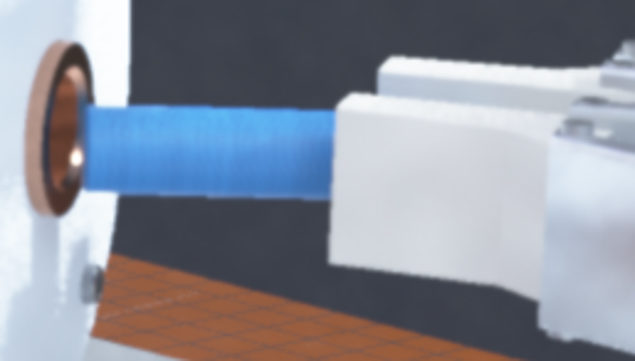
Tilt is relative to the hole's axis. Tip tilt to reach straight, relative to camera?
20° away from the camera.

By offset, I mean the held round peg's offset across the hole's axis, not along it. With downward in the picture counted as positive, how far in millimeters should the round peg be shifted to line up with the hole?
-2.6 mm

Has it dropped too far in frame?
Yes

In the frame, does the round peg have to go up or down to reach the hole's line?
It has to go up in the frame.

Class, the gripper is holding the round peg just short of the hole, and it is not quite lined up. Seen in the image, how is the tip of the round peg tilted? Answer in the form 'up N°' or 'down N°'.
down 4°
